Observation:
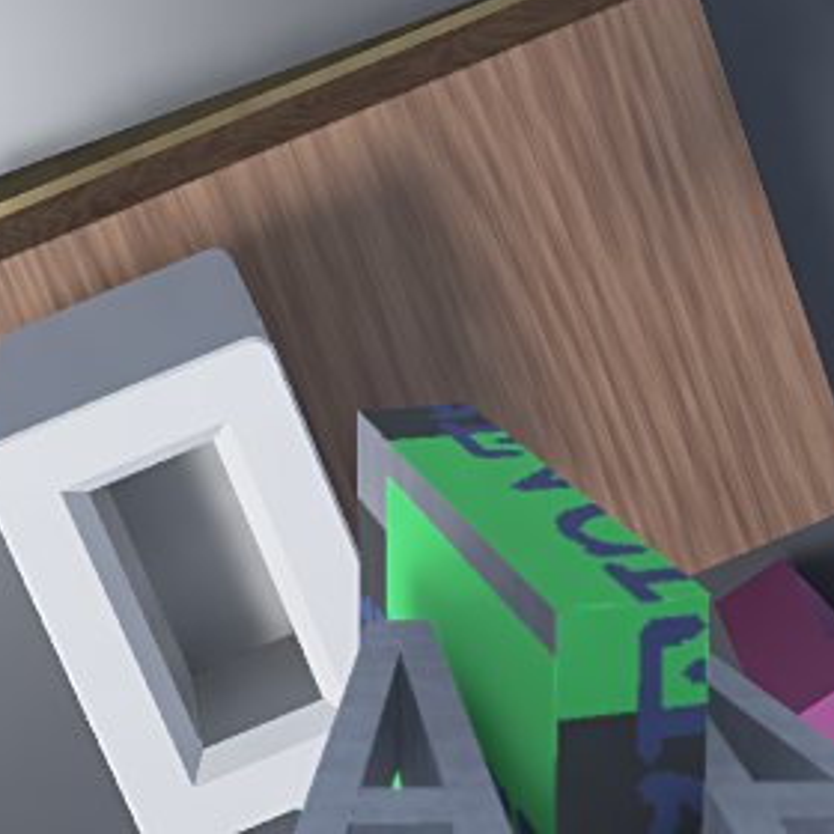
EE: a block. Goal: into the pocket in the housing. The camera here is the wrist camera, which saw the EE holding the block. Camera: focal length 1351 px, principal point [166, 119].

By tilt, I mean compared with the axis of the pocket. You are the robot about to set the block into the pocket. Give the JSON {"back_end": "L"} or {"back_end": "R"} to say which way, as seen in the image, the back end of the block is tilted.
{"back_end": "R"}
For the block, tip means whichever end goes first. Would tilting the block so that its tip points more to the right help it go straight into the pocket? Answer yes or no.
yes
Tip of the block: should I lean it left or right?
Right.
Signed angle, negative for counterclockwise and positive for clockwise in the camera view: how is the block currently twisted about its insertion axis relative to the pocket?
21°
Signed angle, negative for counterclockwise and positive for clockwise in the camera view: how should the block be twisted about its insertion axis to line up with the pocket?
-21°
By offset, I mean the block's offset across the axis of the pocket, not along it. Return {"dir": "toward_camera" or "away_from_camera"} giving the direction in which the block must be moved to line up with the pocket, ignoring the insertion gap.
{"dir": "away_from_camera"}
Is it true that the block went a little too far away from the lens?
No
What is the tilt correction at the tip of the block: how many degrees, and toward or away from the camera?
2° toward the camera
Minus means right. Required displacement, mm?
16 mm
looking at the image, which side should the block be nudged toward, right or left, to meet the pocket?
left
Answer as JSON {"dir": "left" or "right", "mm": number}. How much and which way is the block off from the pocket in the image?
{"dir": "right", "mm": 16}
